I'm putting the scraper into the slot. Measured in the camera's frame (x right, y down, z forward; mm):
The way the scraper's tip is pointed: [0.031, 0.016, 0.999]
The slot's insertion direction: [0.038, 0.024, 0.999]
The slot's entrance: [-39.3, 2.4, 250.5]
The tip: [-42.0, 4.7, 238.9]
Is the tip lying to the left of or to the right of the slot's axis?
Left

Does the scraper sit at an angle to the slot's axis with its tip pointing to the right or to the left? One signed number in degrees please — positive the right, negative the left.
0

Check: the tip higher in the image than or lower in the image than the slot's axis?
Lower
